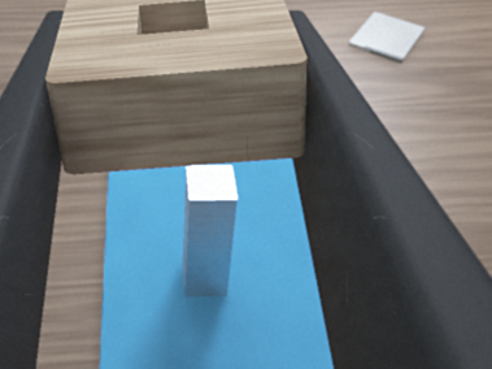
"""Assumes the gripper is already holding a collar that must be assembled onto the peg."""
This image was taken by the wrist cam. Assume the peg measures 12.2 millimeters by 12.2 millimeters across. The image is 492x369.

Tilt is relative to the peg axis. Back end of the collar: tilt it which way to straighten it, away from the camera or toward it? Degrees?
Toward the camera, 6°

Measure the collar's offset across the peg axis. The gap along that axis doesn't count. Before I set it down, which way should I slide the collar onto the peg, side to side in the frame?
Right

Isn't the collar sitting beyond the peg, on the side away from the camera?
No

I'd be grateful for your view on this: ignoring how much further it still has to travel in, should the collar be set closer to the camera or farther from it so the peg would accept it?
farther

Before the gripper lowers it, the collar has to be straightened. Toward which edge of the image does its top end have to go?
Right

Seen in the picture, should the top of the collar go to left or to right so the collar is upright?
right

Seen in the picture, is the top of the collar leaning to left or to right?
left
